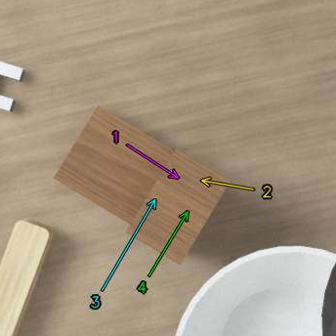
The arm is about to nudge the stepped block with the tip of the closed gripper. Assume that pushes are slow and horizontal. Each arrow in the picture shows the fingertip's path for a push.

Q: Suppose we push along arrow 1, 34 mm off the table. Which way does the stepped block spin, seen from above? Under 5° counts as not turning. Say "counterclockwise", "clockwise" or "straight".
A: clockwise
